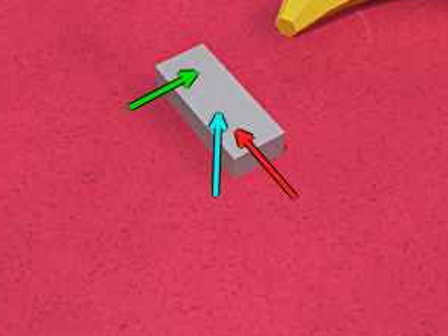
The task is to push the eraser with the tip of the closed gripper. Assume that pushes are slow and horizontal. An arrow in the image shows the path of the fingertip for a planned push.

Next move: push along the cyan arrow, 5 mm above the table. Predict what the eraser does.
It slides, and turns counterclockwise by about 15° (seen from above).
